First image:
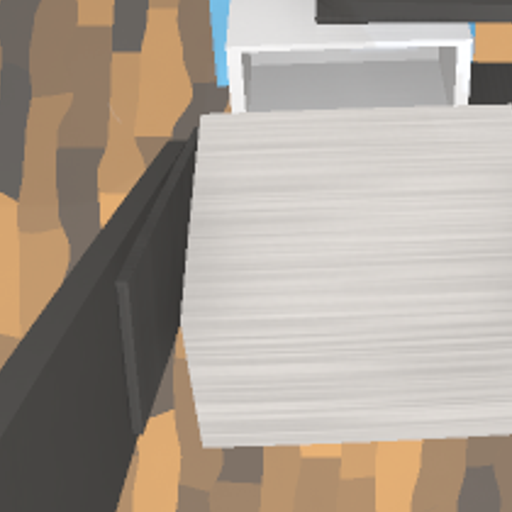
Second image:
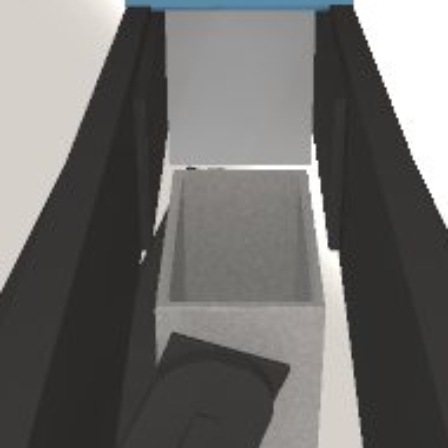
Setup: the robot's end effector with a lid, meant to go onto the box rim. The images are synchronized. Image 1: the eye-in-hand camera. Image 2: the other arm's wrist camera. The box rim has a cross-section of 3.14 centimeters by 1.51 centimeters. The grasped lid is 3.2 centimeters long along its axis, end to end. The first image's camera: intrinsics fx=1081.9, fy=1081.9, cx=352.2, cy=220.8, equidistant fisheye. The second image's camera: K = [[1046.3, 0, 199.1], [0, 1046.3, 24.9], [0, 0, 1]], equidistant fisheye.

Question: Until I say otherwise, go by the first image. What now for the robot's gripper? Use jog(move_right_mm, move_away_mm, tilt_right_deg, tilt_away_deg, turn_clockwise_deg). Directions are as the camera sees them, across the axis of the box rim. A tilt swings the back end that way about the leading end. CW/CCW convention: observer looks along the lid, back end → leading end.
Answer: jog(-0.1, -0.1, 0, 0, 0)

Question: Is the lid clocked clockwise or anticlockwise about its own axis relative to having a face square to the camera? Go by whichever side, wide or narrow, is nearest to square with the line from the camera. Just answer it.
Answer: clockwise

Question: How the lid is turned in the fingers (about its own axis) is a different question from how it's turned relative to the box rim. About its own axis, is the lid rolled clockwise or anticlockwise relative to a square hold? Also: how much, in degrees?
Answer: 0 deg
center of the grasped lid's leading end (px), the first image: (357, 172)
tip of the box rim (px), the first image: (350, 91)
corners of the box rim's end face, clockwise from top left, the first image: (225, 47), (472, 39), (466, 133), (234, 141)
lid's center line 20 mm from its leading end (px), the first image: (367, 292)
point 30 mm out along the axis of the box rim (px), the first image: (362, 247)
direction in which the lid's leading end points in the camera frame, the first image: [-0.05, -0.66, 0.75]
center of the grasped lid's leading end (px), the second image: (240, 230)
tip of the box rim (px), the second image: (240, 107)
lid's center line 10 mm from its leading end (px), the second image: (240, 296)
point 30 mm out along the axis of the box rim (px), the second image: (239, 316)
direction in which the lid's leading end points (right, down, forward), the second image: [-0.01, -0.95, -0.31]
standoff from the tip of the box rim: 1.7 cm
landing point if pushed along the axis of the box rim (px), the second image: (240, 108)
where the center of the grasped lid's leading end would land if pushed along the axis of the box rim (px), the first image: (350, 91)

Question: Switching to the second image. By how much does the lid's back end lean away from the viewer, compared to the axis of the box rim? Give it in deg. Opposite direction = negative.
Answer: 0
